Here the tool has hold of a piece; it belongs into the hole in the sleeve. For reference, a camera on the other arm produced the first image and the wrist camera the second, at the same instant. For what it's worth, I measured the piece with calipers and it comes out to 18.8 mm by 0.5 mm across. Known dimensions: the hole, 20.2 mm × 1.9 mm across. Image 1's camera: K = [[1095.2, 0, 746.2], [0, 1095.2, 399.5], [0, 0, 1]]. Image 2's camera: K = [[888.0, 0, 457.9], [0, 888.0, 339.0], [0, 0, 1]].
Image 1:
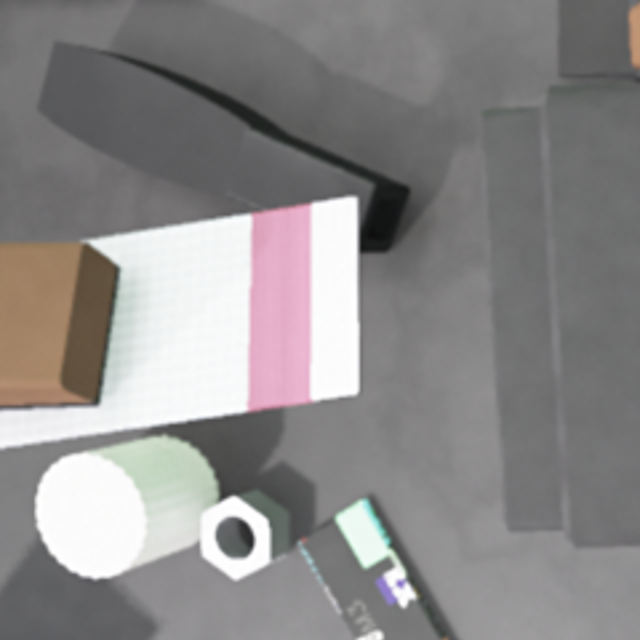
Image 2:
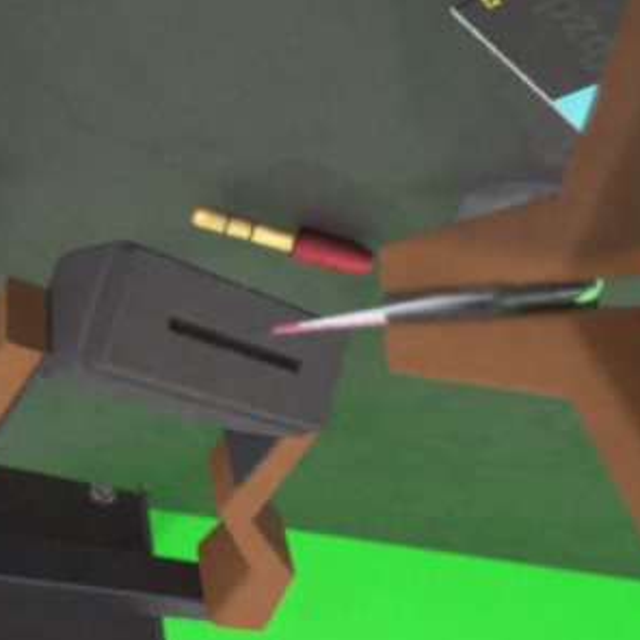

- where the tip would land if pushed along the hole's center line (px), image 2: [266, 329]

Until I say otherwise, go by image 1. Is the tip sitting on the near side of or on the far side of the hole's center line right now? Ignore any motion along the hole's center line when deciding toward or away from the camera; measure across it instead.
far side

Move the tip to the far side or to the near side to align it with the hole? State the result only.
near side
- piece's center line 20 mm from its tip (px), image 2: [422, 310]
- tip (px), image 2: [328, 326]
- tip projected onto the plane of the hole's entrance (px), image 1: [519, 286]
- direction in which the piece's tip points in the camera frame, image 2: [-0.61, 0.07, 0.79]
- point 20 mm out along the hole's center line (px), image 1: [283, 332]
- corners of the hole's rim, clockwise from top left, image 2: [172, 314], [303, 360], [300, 373], [168, 328]
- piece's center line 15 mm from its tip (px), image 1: [196, 318]

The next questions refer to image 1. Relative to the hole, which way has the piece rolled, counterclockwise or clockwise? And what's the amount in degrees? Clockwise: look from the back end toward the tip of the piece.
21.9 degrees counterclockwise
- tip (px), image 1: [357, 293]
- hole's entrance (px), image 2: [240, 345]
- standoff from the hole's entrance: 0.015 m
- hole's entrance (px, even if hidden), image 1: [513, 323]
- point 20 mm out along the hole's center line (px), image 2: [327, 343]

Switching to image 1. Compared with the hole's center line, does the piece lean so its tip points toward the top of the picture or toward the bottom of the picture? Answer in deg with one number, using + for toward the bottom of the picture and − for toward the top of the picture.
-6.0
